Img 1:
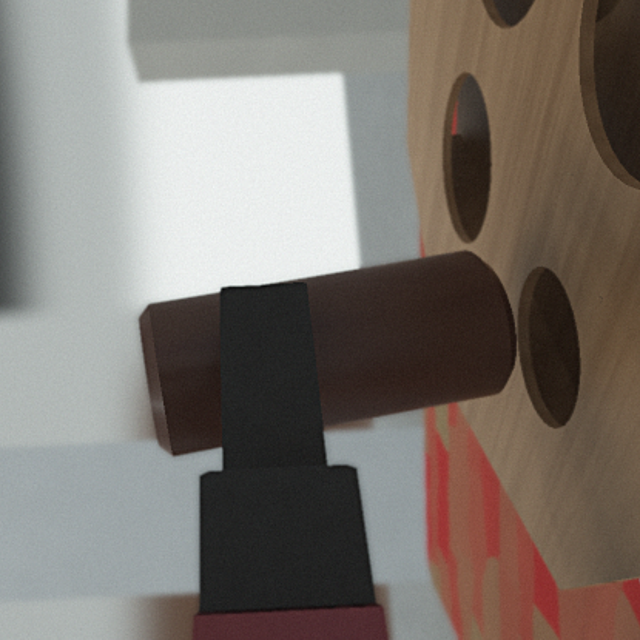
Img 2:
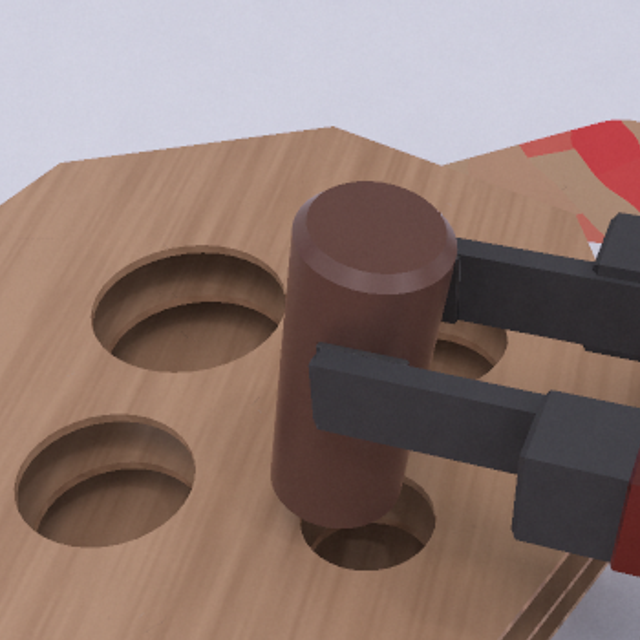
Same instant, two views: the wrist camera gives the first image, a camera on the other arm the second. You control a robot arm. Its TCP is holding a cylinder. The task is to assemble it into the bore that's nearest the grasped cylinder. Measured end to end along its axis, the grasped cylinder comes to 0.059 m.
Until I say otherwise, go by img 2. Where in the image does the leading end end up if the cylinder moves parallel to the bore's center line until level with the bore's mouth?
(337, 512)

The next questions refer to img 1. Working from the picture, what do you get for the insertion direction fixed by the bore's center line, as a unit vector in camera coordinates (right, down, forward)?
[1.00, -0.05, 0.01]

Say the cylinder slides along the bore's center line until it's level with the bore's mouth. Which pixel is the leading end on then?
(534, 318)

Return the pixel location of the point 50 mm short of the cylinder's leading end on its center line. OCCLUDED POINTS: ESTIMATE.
(202, 371)

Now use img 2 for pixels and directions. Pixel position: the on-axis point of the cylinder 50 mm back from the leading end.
(369, 273)

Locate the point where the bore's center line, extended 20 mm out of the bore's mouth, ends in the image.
(364, 445)

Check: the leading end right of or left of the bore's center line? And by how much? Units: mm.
left, 6.0 mm

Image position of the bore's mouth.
(367, 518)

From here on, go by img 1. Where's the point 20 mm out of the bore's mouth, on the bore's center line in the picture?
(426, 352)

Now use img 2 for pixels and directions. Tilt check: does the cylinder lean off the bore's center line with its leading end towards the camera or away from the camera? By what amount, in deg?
away, 3°

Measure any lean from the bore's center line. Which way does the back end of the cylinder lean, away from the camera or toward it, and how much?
Toward the camera, 3 degrees.

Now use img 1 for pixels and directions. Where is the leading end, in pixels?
(486, 320)

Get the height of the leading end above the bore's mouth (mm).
8.3 mm

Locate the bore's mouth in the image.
(545, 346)

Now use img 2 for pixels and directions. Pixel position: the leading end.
(335, 483)

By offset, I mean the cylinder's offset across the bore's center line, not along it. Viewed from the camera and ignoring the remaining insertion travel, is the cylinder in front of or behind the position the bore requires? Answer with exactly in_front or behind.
behind

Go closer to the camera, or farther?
Closer.
